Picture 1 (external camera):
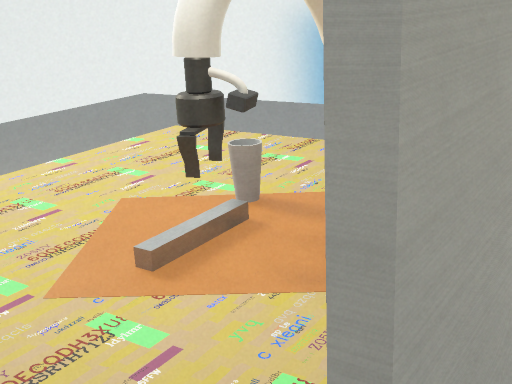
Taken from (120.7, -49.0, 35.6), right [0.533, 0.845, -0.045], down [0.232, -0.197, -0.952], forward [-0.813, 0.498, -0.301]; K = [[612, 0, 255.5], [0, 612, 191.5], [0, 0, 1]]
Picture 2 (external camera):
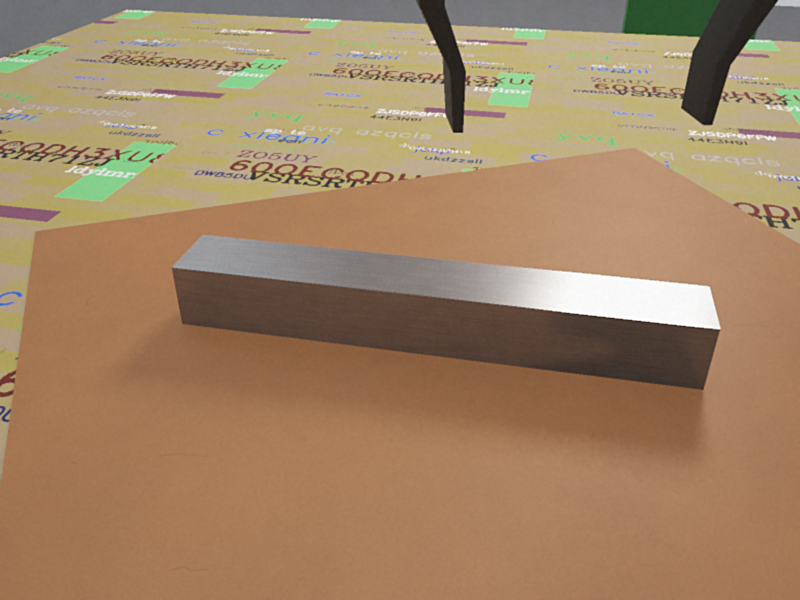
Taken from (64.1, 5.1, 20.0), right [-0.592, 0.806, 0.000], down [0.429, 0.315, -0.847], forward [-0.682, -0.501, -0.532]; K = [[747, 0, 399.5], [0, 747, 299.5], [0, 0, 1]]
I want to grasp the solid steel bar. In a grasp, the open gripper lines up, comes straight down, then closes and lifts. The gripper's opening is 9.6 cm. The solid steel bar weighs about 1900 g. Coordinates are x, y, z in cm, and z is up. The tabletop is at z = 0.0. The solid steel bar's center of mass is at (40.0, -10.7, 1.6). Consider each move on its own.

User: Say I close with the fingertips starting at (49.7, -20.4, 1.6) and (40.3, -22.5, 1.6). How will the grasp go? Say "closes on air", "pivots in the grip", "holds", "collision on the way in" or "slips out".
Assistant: pivots in the grip

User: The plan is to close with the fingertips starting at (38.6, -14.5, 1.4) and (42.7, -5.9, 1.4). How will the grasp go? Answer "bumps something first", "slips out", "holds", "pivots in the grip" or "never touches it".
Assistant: slips out
